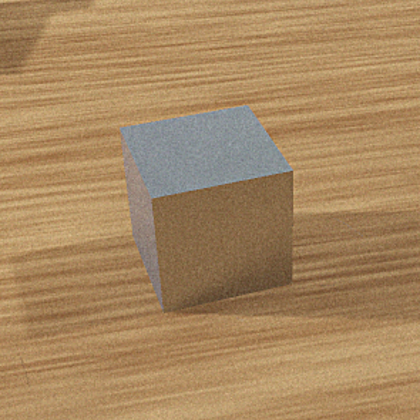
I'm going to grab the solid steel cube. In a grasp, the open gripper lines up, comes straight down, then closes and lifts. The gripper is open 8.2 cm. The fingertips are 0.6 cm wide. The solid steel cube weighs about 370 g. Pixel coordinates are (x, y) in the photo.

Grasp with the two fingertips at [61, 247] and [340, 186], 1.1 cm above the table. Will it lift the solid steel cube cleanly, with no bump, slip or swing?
Yes.
